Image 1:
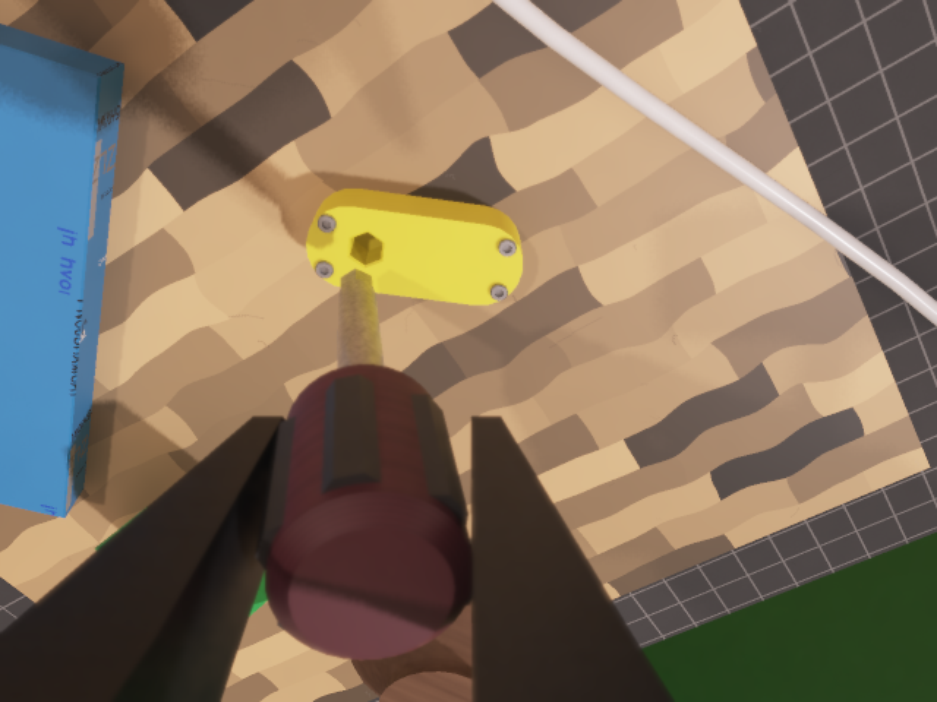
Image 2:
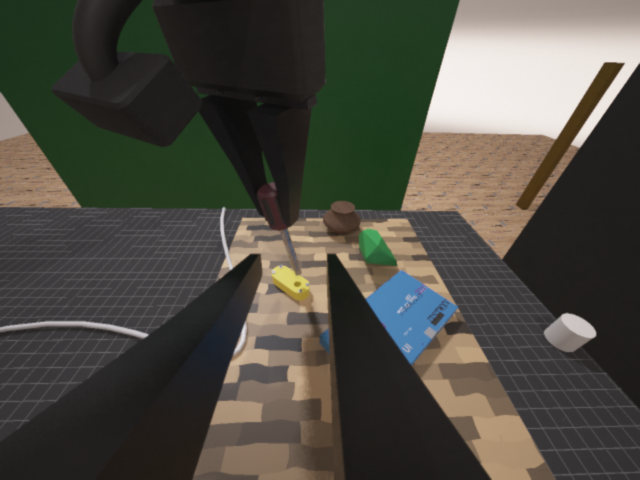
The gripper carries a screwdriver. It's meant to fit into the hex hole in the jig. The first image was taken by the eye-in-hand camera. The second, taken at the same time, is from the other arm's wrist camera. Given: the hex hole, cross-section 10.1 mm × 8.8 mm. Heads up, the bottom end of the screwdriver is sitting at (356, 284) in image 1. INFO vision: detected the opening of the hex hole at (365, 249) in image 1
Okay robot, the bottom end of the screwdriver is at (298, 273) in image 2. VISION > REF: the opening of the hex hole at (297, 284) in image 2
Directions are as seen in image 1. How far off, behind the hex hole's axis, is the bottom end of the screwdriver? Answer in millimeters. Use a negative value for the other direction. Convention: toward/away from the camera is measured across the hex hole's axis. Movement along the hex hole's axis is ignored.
2
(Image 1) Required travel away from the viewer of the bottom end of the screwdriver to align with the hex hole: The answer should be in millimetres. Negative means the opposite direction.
-2
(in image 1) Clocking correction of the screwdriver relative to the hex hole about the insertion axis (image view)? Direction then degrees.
CW 8 deg
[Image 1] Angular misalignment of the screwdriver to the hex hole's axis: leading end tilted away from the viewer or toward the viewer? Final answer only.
Away
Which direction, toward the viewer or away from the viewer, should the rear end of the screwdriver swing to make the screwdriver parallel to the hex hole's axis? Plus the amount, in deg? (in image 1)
Away, 9°
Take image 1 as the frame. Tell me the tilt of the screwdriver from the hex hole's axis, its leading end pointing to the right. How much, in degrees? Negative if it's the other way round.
-5
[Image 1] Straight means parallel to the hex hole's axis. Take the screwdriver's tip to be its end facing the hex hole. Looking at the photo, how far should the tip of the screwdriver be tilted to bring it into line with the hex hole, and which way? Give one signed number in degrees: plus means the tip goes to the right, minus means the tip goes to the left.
5°
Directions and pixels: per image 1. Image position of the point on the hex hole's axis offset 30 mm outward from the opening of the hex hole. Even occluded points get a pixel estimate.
(352, 298)
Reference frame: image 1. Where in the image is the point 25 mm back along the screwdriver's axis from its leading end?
(358, 318)
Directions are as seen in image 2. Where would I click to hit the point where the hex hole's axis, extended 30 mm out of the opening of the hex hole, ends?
(296, 267)
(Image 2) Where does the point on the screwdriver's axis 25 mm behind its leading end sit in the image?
(293, 259)
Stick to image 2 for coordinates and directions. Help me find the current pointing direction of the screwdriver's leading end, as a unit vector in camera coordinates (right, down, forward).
[0.16, 0.75, 0.64]
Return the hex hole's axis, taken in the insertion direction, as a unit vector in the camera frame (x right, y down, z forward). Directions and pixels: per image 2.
[-0.03, 0.78, 0.62]
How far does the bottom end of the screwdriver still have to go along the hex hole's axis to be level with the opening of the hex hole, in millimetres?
19 mm
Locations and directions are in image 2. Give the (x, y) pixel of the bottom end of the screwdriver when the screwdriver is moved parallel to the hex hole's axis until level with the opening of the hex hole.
(298, 283)
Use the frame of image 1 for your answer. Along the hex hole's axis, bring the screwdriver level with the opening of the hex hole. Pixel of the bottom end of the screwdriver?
(364, 255)
